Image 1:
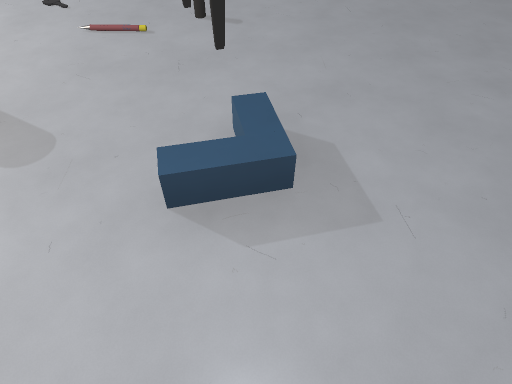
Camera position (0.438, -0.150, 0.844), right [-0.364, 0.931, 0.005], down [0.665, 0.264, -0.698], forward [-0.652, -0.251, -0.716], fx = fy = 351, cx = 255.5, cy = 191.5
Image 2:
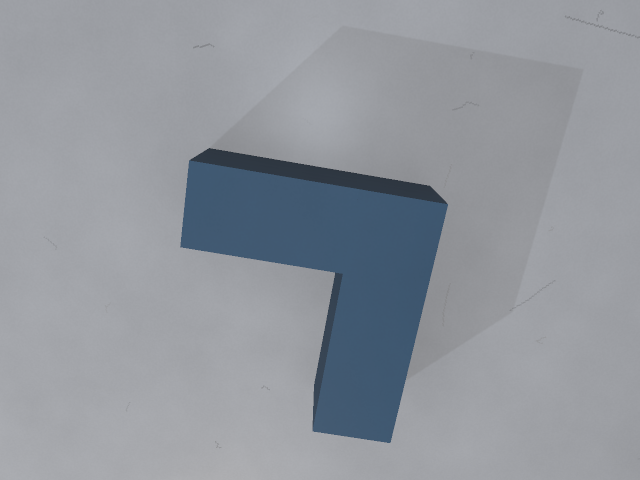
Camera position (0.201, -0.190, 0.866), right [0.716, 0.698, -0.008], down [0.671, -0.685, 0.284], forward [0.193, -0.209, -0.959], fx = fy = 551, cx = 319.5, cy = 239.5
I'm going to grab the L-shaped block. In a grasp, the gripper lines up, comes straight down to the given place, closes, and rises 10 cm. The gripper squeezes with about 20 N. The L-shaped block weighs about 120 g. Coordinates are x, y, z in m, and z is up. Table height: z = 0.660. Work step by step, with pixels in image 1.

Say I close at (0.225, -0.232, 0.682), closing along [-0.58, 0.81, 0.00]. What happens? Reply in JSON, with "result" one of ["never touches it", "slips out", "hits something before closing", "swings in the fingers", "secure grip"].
Open fingertips: (216, 133) and (293, 122)
Their height above the table: 0.022 m
Way in: clear.
The fingers overlap it by 0.010 m from their tips.
Width at the pads: 0.028 m
Once gripped, the pads press on it head-on.
Weight: about 120 g
Center of mass: (238, 152), 0.028 m horizontally from the middle of where it's gripped
The pads can hold that.
Answer: {"result": "secure grip"}
